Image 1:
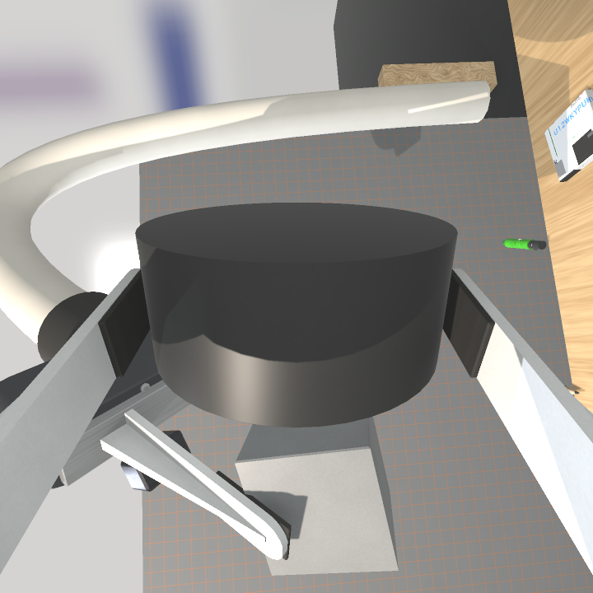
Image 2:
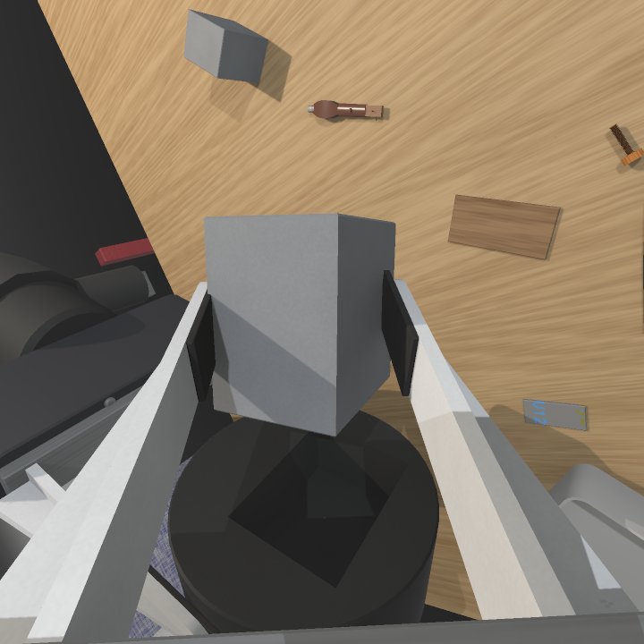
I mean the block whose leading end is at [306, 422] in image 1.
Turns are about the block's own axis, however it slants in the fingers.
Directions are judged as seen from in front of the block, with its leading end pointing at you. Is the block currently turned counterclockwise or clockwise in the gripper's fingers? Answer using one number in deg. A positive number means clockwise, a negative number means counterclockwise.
-28
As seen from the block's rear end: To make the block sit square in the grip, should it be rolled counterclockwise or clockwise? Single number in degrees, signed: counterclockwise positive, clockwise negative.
+28
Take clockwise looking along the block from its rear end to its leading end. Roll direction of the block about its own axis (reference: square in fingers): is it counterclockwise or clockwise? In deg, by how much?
clockwise, 28 deg
